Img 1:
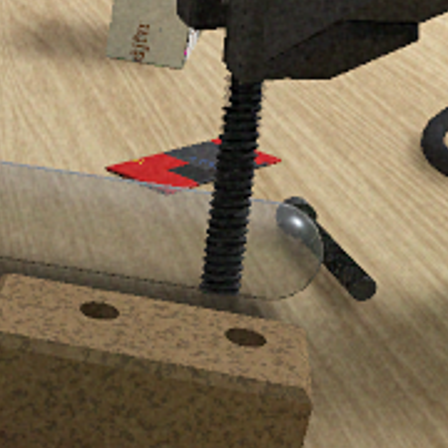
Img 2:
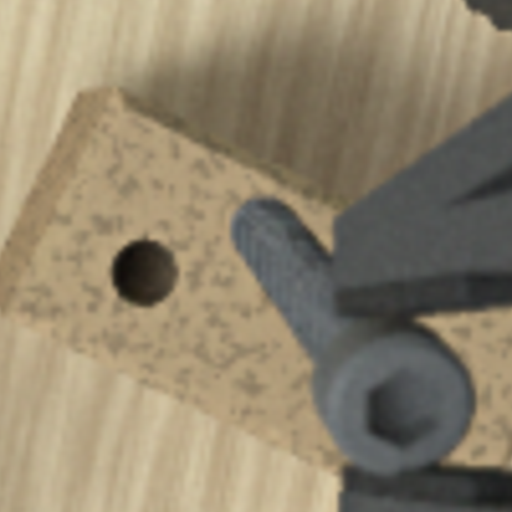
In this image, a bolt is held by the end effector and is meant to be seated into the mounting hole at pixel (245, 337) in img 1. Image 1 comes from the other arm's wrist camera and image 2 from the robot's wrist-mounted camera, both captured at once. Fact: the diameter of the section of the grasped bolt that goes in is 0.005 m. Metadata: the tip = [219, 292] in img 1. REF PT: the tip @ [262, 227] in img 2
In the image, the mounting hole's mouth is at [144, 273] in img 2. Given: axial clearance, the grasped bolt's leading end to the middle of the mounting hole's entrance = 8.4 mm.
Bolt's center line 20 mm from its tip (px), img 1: [240, 125]
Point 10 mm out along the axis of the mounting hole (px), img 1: [260, 265]
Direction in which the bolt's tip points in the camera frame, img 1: [-0.08, 0.97, 0.23]
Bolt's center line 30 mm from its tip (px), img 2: [366, 361]
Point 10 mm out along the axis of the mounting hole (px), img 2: [167, 285]
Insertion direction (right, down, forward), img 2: [-0.02, -0.10, 0.99]
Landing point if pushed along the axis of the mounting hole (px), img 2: [237, 221]
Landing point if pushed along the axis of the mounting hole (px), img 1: [206, 354]
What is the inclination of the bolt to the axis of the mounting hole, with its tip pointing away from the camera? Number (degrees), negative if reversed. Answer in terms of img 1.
-10.1
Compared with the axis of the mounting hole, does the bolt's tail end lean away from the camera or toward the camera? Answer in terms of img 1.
Away
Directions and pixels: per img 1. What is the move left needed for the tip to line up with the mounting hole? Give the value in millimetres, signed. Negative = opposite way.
-4
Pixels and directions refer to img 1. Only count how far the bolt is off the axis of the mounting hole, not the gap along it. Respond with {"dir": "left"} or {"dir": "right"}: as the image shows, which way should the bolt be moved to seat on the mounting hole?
{"dir": "right"}
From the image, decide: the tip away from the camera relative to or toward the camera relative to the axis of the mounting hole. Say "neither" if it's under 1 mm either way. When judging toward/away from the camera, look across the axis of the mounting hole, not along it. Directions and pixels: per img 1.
Toward
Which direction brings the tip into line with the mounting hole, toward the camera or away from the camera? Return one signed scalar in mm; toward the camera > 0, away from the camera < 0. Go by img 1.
-7
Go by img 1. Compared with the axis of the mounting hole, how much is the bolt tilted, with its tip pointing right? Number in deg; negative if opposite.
4.3
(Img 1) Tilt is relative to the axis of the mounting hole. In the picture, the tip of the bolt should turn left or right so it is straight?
left
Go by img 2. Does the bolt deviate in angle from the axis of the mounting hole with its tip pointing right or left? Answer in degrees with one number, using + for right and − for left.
1.3
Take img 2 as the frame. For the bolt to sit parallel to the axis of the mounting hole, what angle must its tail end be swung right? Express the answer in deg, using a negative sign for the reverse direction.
1.3
